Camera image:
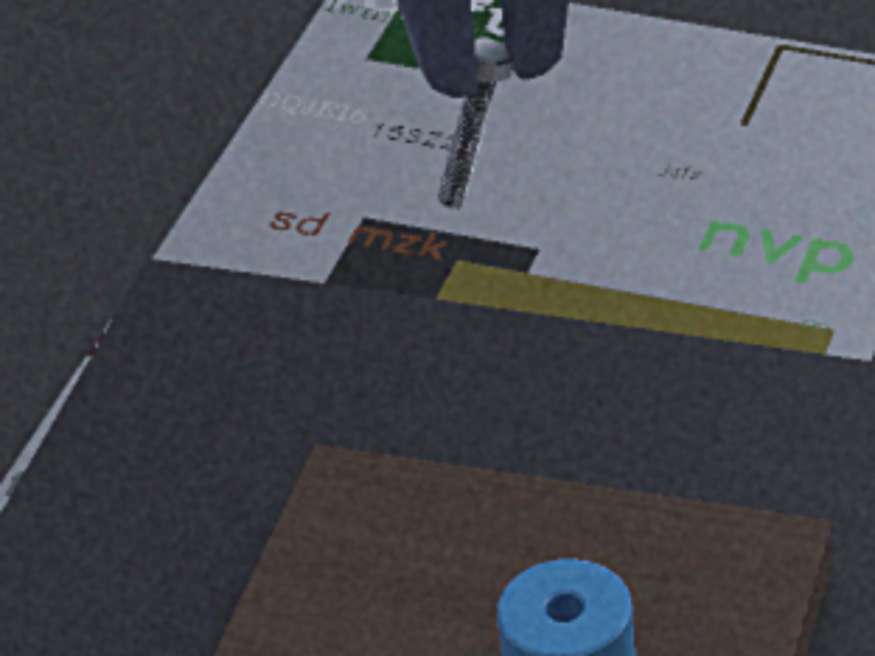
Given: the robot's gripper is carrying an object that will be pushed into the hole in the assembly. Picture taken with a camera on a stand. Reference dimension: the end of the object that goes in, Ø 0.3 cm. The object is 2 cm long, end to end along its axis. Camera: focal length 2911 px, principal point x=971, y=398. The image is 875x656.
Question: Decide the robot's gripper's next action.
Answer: Tilt the object's rear end 18 deg to the left and 5 deg nearer to the camera, pivoting on its tip. Move the object 8.1 mm to the right and 7.4 mm nearer to the camera. Then guide it straight in.
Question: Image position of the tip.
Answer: x=450, y=201
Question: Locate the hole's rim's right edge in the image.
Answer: x=583, y=603
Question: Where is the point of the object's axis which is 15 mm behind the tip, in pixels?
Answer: x=481, y=87
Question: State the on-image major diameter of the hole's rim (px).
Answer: 38 px
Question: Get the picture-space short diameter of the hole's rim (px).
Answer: 28 px
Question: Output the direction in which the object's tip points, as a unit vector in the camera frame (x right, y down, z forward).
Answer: [-0.32, 0.77, 0.56]
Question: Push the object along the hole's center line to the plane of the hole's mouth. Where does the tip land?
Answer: x=492, y=569
